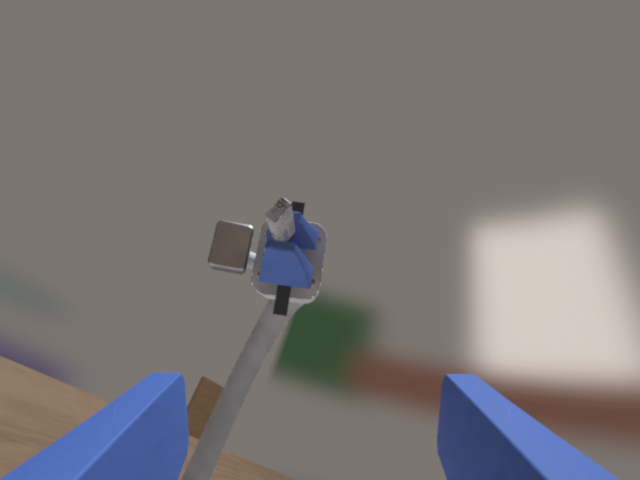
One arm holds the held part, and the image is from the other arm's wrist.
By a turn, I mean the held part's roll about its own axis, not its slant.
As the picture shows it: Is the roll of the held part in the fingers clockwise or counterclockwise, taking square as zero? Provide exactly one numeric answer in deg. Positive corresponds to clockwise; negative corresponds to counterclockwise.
31
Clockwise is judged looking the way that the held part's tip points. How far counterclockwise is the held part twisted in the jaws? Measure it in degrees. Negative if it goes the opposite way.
31
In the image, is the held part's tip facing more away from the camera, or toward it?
Toward
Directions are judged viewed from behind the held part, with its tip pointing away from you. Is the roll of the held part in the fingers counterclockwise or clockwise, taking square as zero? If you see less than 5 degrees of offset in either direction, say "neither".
Counterclockwise
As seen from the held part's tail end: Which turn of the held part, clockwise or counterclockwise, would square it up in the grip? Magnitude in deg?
31 degrees clockwise
